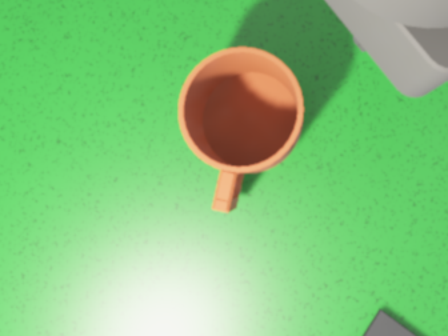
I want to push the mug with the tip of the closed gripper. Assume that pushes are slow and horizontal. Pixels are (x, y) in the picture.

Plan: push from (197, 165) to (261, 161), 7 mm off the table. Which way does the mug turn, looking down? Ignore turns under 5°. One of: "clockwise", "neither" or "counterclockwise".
counterclockwise
